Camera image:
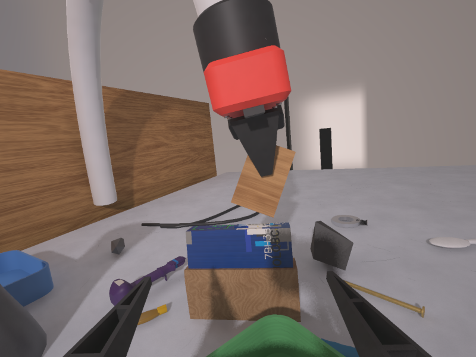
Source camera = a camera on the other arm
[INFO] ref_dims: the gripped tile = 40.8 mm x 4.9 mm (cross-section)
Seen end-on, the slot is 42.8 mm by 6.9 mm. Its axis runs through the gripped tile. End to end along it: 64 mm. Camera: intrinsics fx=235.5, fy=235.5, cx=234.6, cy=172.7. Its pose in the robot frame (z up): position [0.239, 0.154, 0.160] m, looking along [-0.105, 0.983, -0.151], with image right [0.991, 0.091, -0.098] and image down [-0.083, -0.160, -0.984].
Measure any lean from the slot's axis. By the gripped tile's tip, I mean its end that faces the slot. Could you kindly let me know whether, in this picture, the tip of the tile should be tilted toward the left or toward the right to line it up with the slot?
The tip should be tilted toward the right.
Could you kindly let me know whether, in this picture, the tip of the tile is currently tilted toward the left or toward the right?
The tip is tilted toward the left.
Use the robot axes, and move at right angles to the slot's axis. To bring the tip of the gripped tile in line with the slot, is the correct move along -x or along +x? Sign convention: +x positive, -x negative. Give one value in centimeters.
0.4
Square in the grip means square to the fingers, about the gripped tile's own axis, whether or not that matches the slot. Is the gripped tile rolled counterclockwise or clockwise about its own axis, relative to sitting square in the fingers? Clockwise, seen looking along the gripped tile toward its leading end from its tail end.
clockwise
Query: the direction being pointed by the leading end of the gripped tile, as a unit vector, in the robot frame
[-0.40, -0.26, -0.88]
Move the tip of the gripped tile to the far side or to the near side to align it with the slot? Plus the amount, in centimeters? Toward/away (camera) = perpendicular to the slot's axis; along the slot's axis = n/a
Hard to tell from this view: somewhere between 0.9 cm to the near side and 0.7 cm to the far side. I'd look again from closer, or from another side.
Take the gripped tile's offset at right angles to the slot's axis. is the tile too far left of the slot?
yes
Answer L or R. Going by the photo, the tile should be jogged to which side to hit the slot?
R
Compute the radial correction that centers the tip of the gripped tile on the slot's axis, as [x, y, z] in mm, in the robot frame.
[3.7, -4.2, 0.6]
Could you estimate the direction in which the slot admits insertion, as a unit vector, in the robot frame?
[-0.01, -0.15, -0.99]
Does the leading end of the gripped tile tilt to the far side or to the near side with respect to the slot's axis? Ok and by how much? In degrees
near side, 7 deg
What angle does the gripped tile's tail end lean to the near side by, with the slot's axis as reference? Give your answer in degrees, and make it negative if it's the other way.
-7
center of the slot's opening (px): (257,226)
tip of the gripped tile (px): (251,209)
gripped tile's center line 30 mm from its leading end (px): (262,179)
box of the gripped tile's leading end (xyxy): [230, 202, 273, 217]
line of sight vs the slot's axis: 77 deg
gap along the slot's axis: 1.4 cm
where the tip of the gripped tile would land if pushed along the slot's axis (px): (253,225)
